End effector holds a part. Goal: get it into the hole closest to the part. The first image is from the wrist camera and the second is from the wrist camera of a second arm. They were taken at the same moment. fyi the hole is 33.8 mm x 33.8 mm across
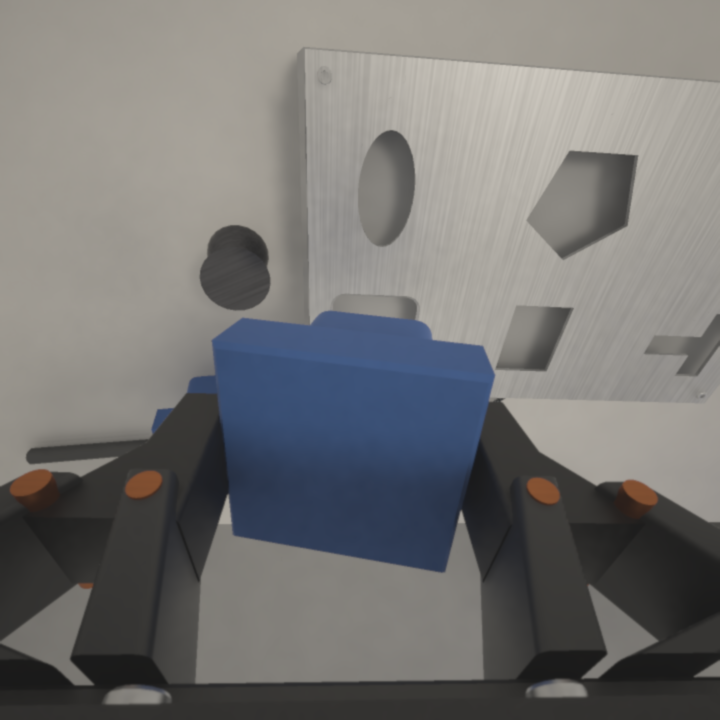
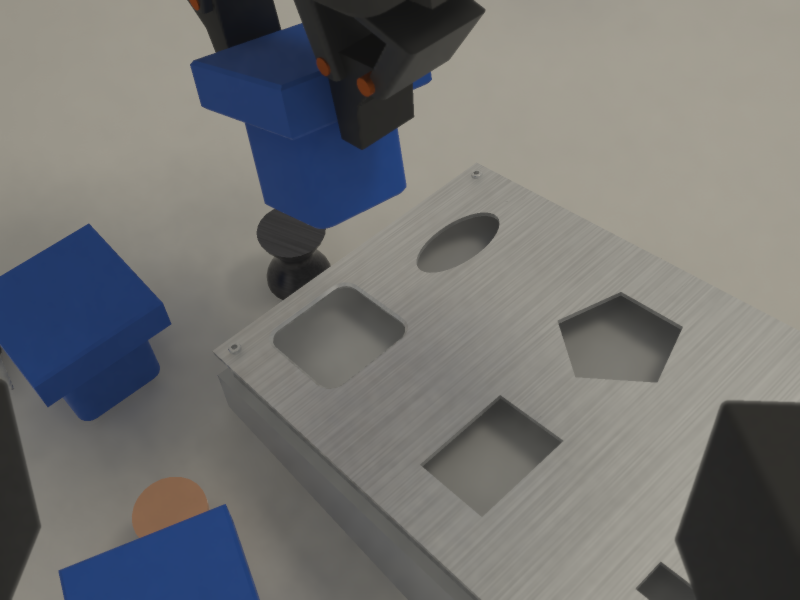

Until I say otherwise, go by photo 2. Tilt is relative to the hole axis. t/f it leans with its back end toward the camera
false
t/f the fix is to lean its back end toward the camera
true
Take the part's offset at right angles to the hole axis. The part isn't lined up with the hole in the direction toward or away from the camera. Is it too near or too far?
Too far
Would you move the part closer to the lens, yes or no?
Yes
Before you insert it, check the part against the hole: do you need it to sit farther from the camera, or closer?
Closer
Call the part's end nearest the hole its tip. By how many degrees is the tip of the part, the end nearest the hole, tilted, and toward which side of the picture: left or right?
3° to the left
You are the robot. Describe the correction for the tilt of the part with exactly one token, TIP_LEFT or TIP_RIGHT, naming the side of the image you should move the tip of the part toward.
TIP_RIGHT
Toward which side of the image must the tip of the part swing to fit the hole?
Right
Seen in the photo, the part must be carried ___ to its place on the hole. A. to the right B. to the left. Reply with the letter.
B
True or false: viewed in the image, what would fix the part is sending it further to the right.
False
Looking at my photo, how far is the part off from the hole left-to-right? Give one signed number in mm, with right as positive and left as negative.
+10.7 mm
